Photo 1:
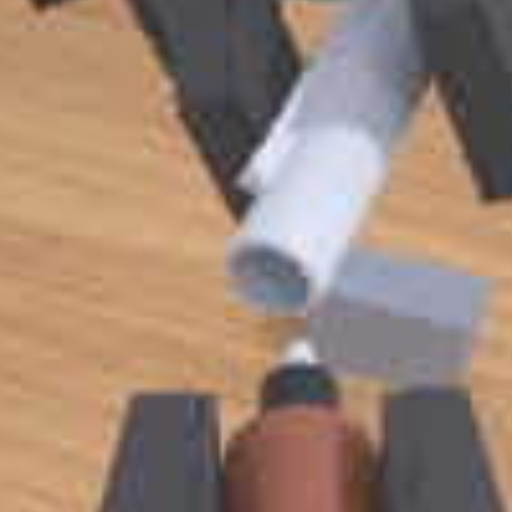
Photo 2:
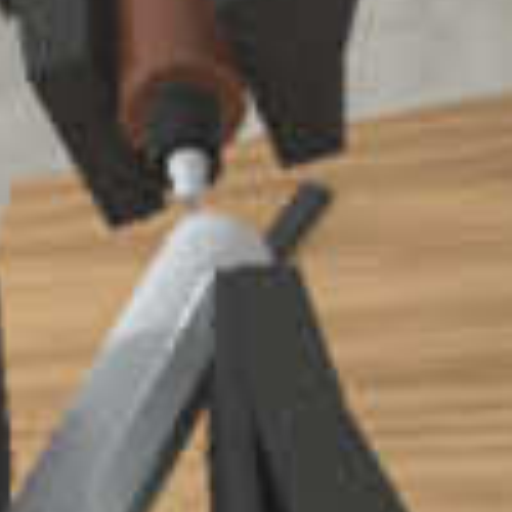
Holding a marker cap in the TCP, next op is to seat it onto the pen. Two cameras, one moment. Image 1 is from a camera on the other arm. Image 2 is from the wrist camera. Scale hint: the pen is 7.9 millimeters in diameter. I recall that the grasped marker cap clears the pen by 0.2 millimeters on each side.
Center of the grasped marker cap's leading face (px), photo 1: (269, 280)
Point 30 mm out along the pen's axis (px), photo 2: (209, 422)
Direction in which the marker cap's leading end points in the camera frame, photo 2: [0.41, -0.67, 0.62]
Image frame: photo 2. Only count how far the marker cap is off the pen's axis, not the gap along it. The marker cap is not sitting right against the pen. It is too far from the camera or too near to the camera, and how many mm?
Too near to the camera, by 1.3 mm.
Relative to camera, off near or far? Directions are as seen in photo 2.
Near
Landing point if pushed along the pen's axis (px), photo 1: (269, 346)
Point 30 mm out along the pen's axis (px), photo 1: (295, 169)
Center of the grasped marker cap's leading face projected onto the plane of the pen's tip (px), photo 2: (214, 188)
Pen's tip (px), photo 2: (191, 201)
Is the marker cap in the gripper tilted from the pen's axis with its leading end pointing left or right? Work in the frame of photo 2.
Right
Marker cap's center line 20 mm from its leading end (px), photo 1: (341, 149)
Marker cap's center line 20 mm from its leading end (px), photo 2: (141, 399)
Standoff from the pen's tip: 10.1 mm
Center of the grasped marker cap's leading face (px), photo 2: (221, 256)
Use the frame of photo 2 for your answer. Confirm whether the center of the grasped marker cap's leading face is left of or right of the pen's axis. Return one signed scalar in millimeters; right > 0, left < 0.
+2.4
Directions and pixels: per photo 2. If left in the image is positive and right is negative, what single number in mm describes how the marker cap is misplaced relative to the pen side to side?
-2.4 mm
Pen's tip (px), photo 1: (298, 351)
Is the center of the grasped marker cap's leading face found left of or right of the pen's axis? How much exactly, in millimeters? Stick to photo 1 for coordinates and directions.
2.7 mm left
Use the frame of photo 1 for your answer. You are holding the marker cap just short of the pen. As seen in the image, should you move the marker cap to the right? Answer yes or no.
Yes
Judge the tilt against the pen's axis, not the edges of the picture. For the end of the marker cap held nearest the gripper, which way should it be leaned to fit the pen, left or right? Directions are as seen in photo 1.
left
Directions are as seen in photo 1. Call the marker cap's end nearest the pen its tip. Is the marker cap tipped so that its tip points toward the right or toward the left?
Its tip points toward the left.
